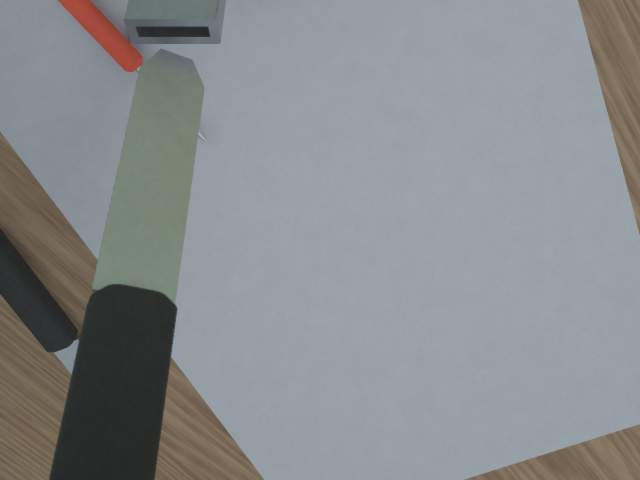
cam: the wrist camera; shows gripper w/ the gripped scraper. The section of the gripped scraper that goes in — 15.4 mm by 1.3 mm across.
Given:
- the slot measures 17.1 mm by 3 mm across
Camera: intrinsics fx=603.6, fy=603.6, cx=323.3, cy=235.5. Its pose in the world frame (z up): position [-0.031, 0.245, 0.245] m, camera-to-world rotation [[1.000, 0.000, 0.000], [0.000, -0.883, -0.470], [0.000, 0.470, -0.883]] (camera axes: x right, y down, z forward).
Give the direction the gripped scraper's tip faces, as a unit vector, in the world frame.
[0.00, 0.52, -0.85]
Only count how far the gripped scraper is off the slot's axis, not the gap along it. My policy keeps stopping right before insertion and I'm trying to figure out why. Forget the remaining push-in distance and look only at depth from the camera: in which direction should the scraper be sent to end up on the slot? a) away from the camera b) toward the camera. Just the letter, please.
b
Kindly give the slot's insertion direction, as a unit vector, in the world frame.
[0.00, 0.52, -0.85]
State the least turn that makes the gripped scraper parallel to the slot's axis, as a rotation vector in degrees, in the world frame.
[0, 0, 0]
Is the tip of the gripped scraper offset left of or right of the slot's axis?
right
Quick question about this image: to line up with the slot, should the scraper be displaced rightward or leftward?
It should be displaced leftward.
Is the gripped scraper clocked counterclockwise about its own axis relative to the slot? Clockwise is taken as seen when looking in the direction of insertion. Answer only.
no
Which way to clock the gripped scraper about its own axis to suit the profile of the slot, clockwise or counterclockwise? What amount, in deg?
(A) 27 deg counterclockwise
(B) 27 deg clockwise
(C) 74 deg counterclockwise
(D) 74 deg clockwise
A
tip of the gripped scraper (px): [176, 55]
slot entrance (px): [173, 31]
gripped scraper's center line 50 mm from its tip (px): [145, 231]
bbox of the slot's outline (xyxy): [135, 26, 210, 36]
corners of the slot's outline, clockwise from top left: [135, 26], [208, 26], [210, 36], [138, 36]
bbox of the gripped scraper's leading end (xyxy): [160, 48, 192, 61]
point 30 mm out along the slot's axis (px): [155, 129]
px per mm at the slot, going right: 4.4
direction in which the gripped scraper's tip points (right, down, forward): [0.00, -0.86, 0.51]
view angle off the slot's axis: 42 deg
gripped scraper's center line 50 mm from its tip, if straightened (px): [145, 231]
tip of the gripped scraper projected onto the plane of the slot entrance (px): [177, 50]
